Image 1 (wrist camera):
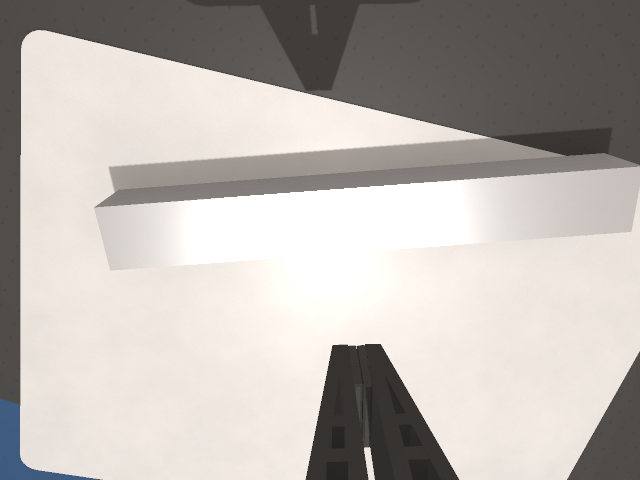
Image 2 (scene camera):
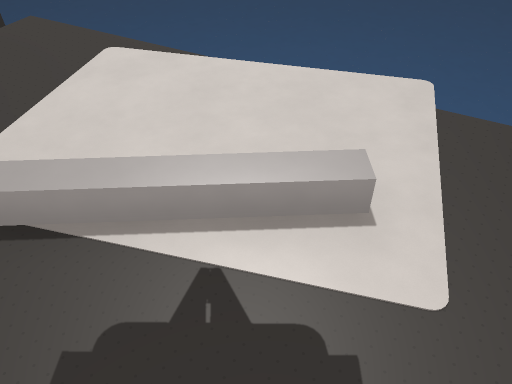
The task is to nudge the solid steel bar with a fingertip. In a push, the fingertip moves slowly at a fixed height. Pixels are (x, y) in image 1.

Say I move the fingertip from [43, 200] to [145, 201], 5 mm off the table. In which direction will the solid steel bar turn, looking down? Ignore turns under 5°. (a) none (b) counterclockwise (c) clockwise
a
